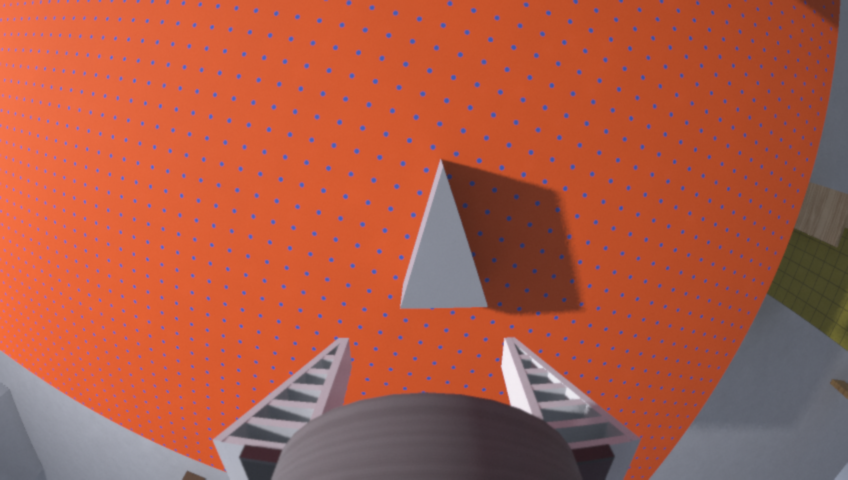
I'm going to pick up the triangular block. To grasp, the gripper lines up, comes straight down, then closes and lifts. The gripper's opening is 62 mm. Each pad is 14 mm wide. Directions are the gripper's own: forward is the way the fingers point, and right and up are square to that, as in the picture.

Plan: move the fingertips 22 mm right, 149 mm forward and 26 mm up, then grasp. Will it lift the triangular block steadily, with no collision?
Yes

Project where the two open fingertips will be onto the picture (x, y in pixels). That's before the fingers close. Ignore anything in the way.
(413, 205) and (498, 205)
